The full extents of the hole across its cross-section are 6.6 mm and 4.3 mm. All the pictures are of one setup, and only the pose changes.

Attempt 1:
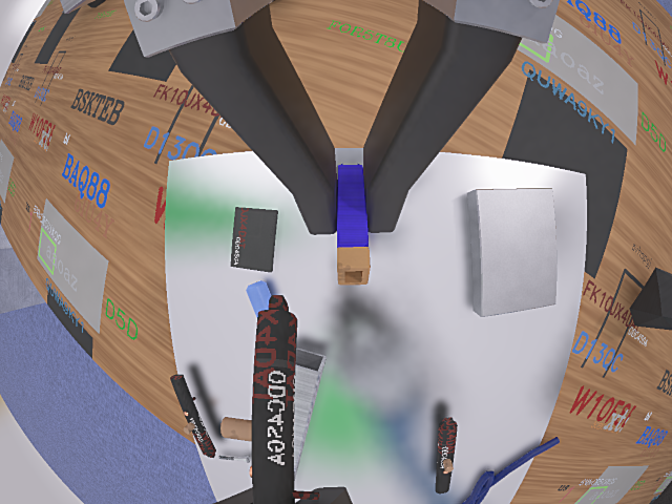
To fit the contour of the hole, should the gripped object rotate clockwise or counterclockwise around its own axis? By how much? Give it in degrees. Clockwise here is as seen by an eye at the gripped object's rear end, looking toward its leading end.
clockwise, 1.4 degrees

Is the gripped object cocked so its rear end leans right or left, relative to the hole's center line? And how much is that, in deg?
0.0 degrees

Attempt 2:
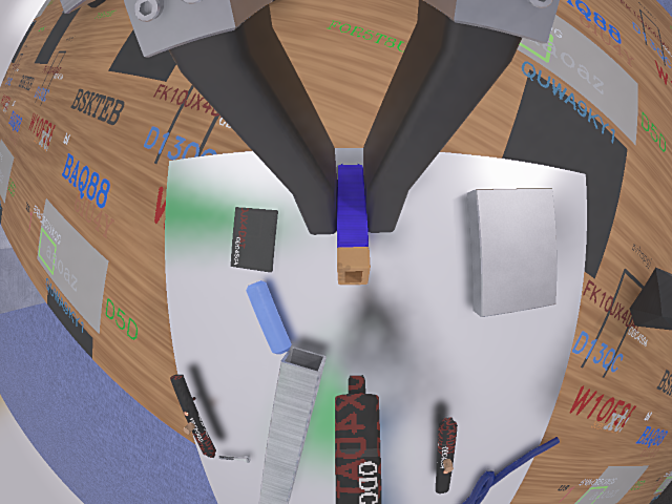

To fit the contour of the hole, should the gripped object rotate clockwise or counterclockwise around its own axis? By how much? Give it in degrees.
clockwise, 2.7 degrees

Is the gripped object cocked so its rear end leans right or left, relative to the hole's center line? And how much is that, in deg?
left, 0.7 degrees

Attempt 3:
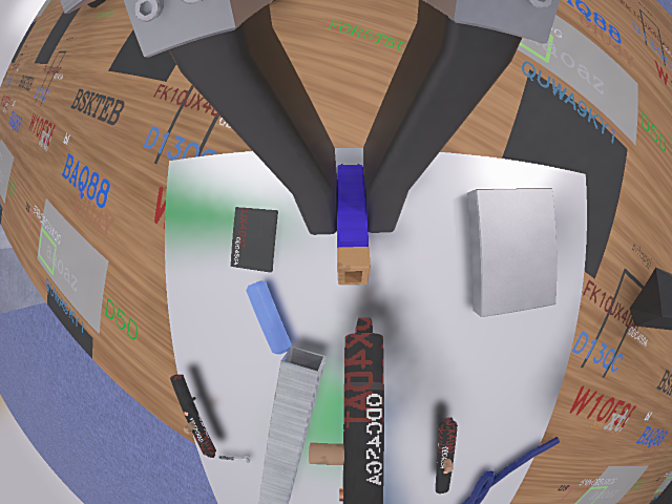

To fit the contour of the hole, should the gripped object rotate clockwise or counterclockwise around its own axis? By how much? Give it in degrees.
counterclockwise, 1.9 degrees

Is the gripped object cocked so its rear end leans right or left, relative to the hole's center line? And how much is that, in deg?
left, 2.1 degrees

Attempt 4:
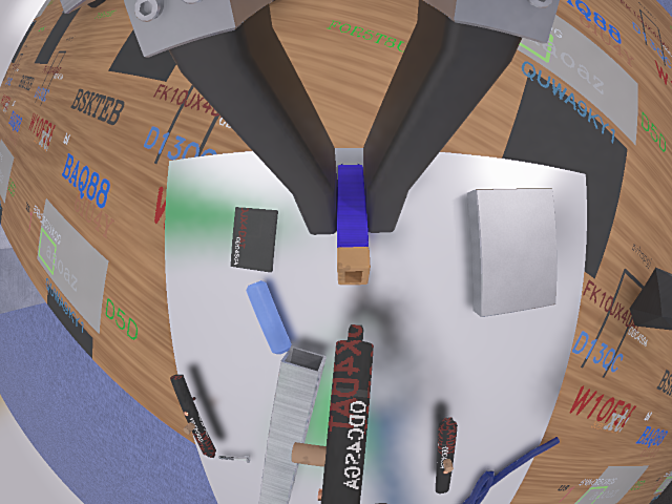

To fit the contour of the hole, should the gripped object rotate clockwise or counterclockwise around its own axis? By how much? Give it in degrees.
0.0 degrees

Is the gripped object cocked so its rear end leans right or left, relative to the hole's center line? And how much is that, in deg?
left, 6.1 degrees

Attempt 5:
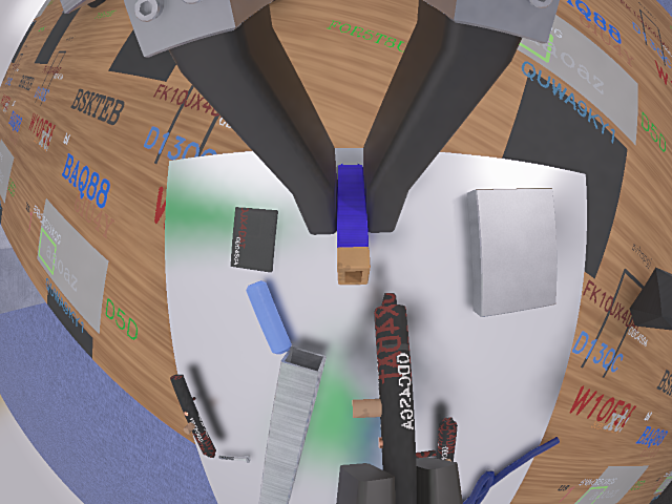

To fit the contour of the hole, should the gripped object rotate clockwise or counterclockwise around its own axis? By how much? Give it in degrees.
clockwise, 1.0 degrees

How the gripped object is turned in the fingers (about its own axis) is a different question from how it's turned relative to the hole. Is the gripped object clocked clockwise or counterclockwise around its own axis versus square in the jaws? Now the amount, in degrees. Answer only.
counterclockwise, 15.5 degrees

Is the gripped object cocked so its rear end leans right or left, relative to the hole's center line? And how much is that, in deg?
0.0 degrees

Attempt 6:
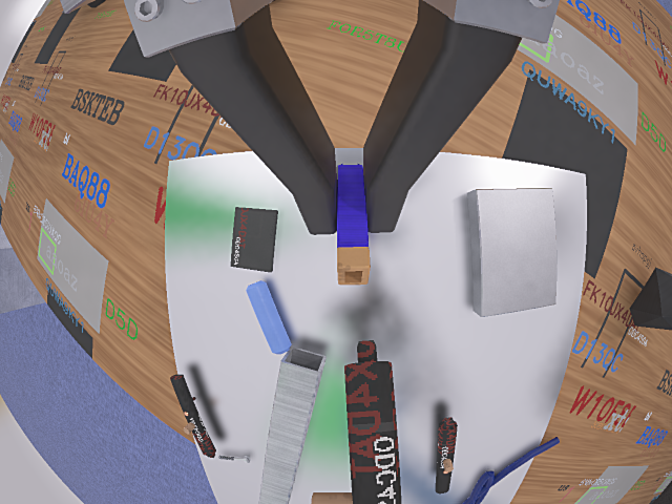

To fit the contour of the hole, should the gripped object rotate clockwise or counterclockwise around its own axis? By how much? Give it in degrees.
clockwise, 5.5 degrees

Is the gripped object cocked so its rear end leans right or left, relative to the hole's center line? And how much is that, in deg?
right, 1.5 degrees

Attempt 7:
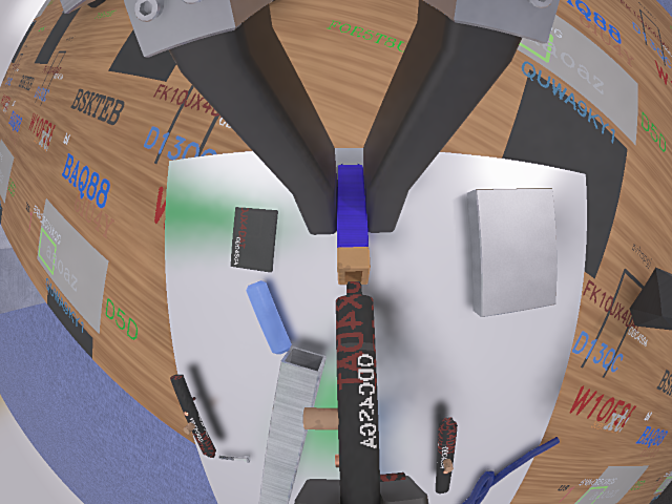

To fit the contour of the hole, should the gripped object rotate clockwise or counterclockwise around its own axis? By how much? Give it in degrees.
0.0 degrees

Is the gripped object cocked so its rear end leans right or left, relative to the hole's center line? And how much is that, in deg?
0.0 degrees

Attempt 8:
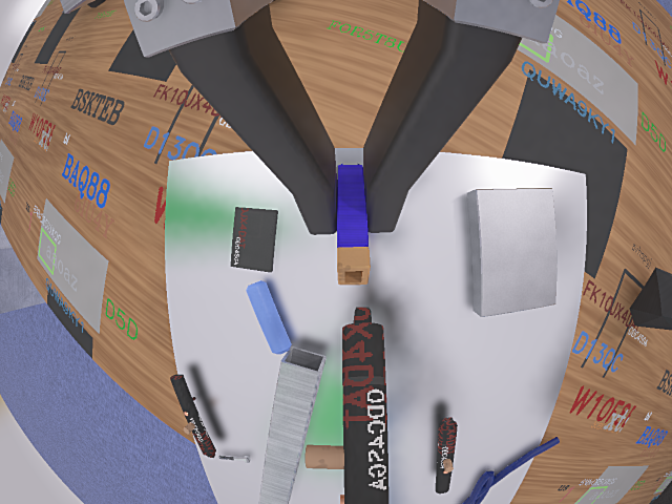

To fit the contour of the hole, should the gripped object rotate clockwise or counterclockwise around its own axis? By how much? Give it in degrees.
counterclockwise, 0.9 degrees

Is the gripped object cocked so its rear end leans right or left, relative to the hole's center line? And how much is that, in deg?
left, 0.7 degrees
